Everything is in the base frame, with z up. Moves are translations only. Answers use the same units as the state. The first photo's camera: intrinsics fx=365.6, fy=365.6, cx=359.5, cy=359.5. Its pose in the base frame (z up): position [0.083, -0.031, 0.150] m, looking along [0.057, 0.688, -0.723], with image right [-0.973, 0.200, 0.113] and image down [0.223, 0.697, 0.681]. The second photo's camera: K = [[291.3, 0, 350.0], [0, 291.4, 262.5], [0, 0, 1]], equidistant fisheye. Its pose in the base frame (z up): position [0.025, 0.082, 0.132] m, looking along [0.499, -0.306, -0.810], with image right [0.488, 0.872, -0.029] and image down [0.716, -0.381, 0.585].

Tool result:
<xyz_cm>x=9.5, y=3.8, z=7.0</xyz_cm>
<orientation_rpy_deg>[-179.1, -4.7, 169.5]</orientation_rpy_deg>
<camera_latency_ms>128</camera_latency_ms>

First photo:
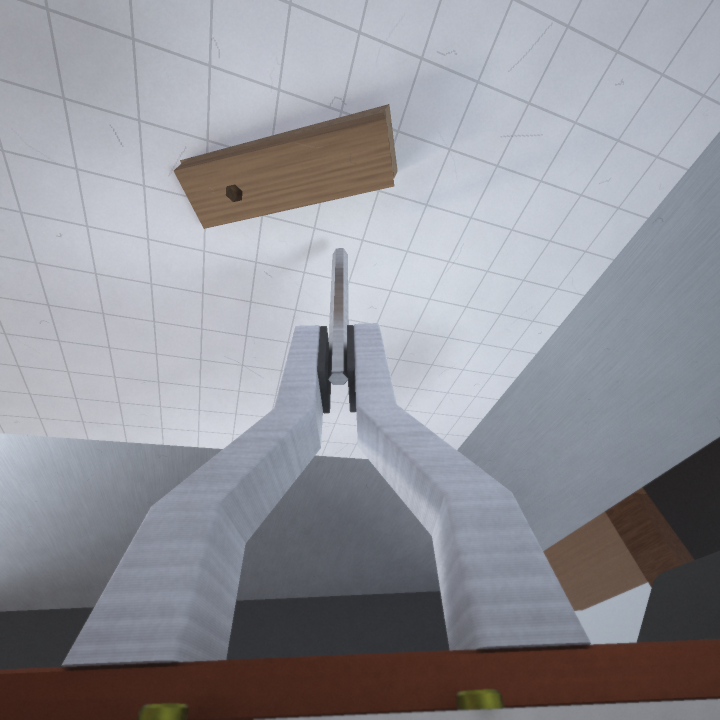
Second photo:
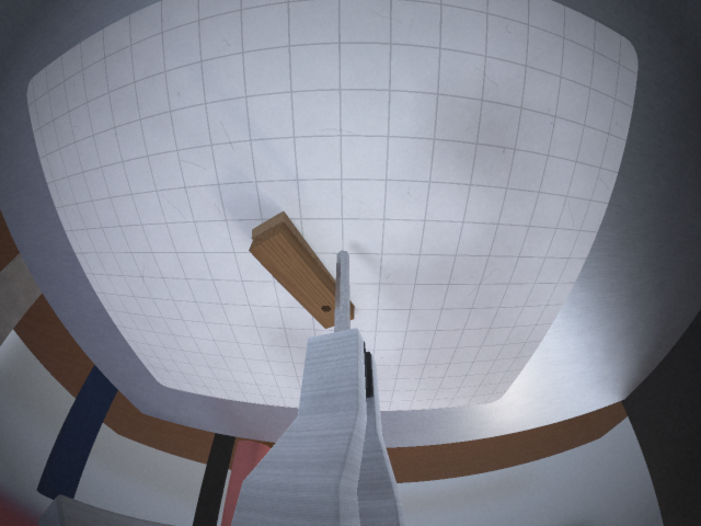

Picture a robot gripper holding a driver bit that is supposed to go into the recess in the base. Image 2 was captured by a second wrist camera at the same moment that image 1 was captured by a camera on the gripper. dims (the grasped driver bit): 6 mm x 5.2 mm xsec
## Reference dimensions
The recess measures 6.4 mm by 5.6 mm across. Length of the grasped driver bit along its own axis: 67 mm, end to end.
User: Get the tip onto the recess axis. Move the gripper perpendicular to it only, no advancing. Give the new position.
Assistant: x=12.6, y=0.8, z=6.7
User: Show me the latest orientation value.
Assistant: [-179.1, -4.7, 169.5]
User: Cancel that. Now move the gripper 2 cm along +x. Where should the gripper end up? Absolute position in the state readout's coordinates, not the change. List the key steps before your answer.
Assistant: Now at x=9.5, y=3.8, z=7.0
Move by x=2.0, y=0.0, z=0.0
x: 9.5 + 2.0 = 11.5
y: 3.8 + 0.0 = 3.8
z: 7.0 + 0.0 = 7.0
Answer: x=11.5, y=3.8, z=7.0
